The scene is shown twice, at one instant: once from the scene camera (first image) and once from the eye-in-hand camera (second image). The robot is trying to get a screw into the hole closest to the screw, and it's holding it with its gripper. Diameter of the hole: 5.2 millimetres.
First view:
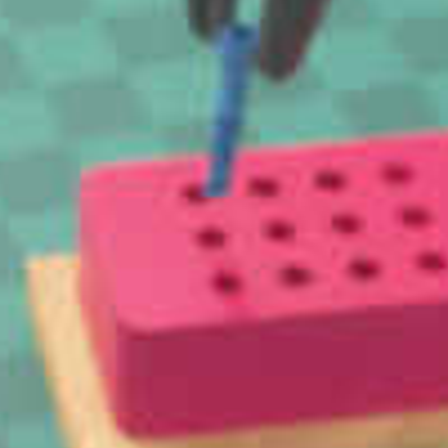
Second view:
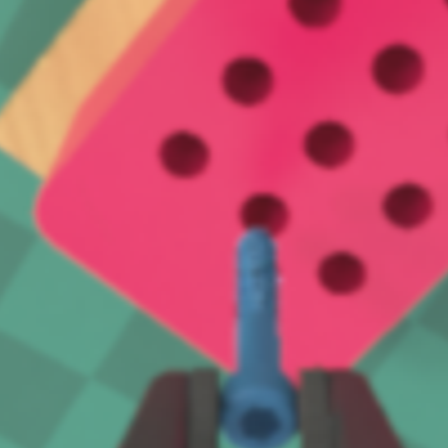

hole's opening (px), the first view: [211, 238]
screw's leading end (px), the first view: [217, 190]
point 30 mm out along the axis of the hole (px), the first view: [221, 74]
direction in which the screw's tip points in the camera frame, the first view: [-0.06, 0.78, 0.63]
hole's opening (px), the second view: [264, 215]
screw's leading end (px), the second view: [257, 248]
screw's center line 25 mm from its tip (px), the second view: [258, 392]
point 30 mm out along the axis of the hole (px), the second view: [237, 379]
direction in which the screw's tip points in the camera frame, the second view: [-0.01, -0.52, 0.85]
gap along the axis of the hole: 8.4 mm
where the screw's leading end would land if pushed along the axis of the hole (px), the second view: [263, 208]
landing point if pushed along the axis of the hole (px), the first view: [214, 235]
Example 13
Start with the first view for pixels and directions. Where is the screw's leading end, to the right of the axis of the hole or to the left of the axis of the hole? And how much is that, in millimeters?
right, 0.4 mm
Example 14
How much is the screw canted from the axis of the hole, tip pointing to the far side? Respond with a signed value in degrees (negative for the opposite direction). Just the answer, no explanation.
3
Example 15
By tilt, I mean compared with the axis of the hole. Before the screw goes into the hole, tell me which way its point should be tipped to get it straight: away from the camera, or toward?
Toward
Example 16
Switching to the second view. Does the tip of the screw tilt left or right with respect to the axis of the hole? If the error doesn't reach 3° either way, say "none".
left
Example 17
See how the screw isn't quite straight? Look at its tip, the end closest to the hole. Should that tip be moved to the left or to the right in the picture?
Right
